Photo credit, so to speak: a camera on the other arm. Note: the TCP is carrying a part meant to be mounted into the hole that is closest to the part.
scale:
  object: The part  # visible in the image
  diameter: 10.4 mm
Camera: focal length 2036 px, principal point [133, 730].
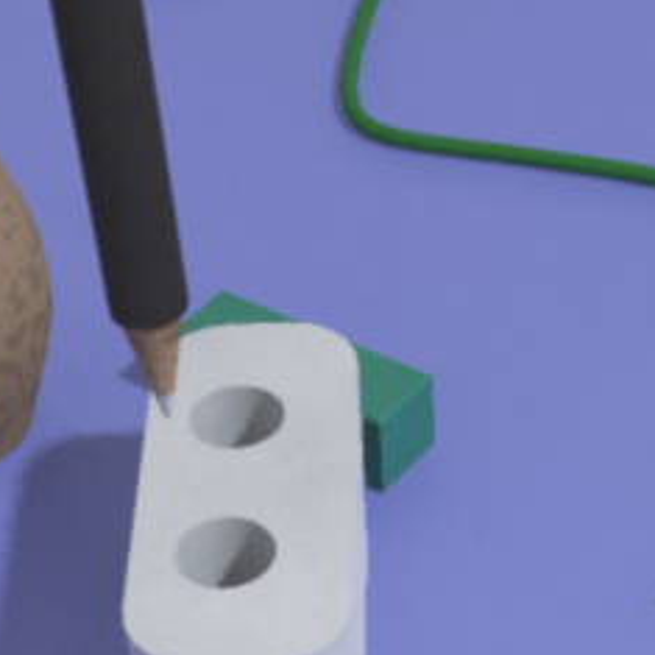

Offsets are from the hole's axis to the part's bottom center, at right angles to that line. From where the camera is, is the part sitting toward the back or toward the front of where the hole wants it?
back
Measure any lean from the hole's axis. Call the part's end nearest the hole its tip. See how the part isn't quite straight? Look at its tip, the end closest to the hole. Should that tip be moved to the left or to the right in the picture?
Left
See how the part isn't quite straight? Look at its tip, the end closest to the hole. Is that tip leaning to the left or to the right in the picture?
Right
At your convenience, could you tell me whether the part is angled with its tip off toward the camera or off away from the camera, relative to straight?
Toward
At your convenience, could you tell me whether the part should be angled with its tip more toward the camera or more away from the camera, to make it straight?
Away
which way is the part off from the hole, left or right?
left
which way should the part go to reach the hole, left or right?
right
